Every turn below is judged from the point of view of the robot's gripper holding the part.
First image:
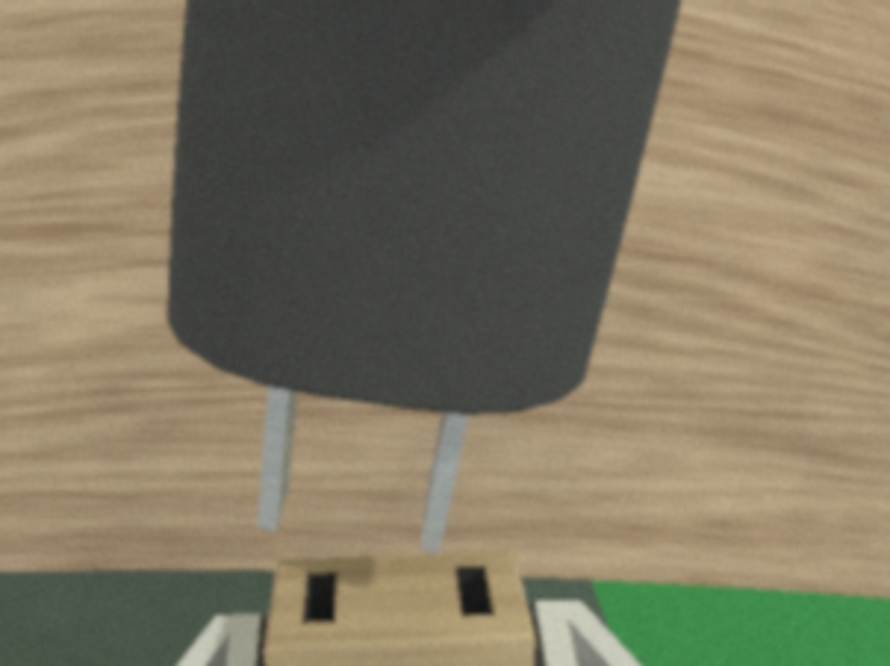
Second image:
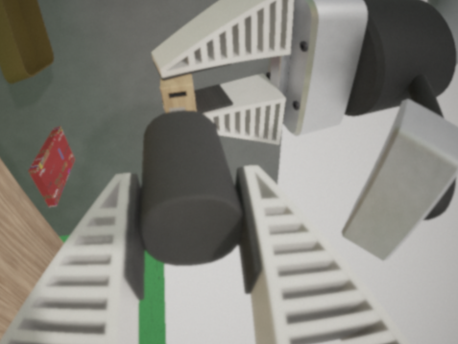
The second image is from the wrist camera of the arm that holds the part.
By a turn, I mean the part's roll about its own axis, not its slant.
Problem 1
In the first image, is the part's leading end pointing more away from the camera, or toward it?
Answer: Away

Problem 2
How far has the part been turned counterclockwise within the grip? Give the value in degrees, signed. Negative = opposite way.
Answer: 0.2
